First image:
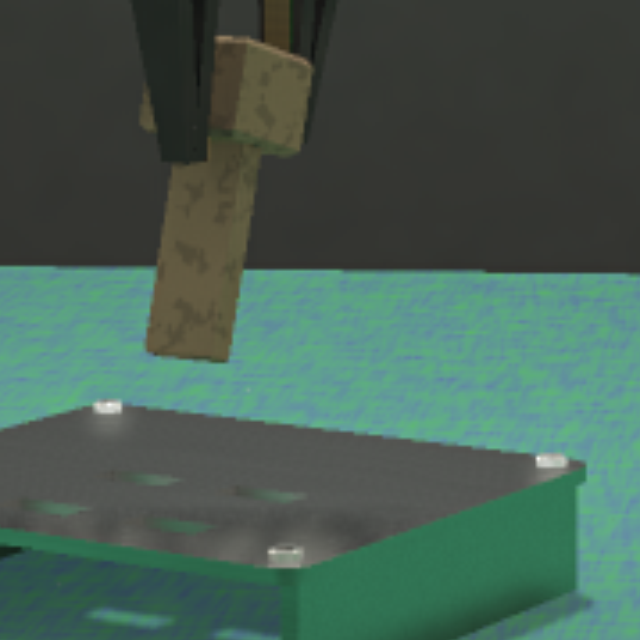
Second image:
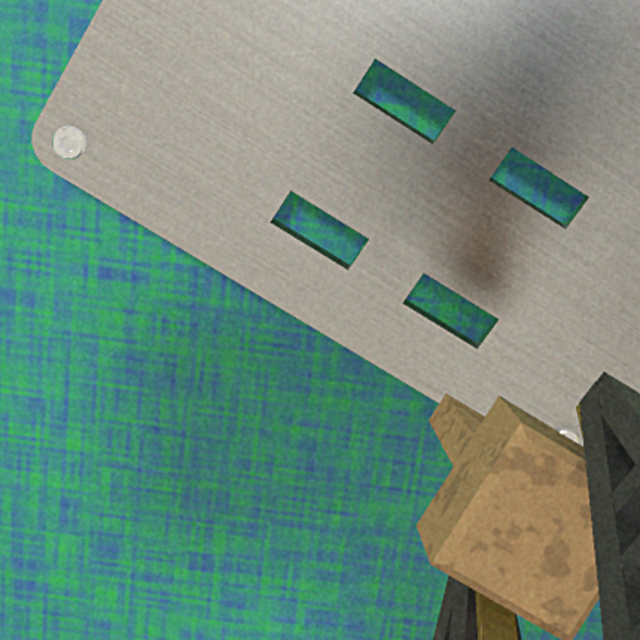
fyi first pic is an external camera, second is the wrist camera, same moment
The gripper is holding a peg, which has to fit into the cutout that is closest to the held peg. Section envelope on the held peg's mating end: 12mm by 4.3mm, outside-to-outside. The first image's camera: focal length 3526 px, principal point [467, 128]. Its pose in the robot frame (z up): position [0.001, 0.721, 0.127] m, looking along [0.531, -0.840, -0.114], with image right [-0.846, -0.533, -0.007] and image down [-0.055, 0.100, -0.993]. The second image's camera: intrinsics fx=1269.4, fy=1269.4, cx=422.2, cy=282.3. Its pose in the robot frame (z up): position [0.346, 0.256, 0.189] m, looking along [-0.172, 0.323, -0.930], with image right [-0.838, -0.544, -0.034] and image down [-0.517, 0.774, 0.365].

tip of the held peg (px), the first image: [185, 358]
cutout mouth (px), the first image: [167, 524]
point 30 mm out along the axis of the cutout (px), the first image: [163, 319]
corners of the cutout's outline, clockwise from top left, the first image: [117, 523], [142, 515], [217, 525], [192, 534]
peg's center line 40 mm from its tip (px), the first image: [228, 83]
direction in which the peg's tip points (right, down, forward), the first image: [-0.14, 0.98, -0.13]
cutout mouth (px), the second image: [450, 311]
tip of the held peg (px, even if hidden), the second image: [474, 428]
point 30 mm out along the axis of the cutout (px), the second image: [447, 400]
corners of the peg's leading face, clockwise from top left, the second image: [446, 397], [514, 438], [501, 458], [433, 418]
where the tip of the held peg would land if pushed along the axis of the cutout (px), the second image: [473, 349]
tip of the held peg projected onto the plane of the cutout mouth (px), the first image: [188, 534]
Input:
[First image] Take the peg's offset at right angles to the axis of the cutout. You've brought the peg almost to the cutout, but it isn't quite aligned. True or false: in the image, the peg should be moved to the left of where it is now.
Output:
True
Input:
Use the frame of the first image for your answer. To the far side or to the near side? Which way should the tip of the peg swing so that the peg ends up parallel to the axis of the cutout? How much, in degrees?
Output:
far side, 13°
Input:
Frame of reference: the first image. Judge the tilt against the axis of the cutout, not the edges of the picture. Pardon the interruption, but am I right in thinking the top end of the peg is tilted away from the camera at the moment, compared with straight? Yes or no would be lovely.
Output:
Yes
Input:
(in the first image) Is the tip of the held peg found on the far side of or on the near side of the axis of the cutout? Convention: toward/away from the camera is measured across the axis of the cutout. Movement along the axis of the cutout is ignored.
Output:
near side
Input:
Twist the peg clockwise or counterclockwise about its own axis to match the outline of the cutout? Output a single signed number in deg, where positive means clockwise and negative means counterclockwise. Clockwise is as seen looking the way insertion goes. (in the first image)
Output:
0
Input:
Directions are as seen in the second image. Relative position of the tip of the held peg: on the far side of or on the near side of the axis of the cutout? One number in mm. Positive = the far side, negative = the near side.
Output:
6.3
